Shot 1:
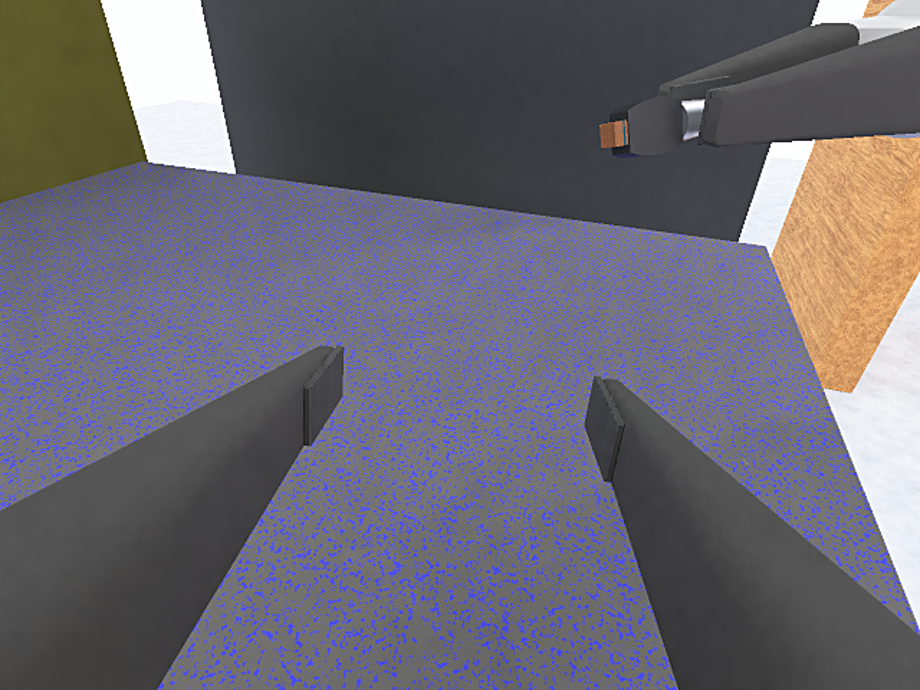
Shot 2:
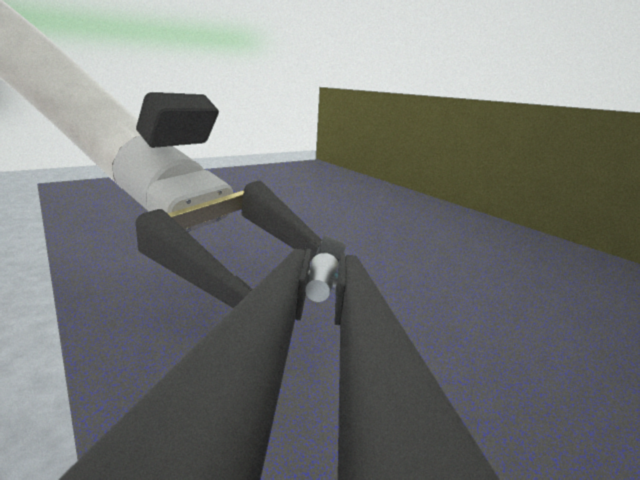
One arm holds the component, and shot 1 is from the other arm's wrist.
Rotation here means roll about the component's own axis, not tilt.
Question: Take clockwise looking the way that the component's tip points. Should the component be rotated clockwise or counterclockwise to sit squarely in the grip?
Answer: Counterclockwise
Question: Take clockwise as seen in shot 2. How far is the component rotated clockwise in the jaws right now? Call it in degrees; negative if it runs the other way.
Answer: +15
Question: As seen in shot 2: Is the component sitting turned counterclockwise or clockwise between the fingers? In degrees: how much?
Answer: Clockwise, 15°
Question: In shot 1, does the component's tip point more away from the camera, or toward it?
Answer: Toward
